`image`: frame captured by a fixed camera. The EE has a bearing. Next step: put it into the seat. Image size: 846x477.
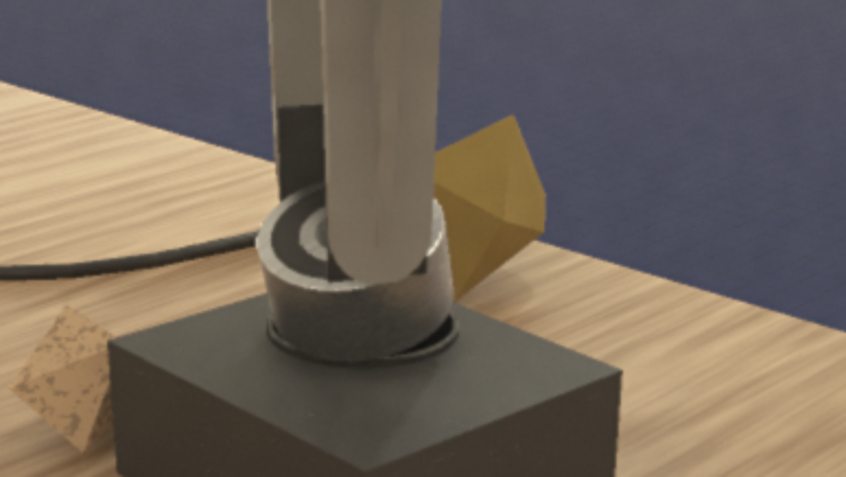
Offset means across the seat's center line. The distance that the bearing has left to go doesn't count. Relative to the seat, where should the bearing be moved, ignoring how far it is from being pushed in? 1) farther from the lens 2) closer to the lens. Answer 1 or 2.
1
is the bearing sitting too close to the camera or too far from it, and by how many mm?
too close to the camera, 5 mm
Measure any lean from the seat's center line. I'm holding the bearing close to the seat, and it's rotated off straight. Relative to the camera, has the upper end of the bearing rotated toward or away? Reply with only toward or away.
toward
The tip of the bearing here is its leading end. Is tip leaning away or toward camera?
away
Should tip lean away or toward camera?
toward
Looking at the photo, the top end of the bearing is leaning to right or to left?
left
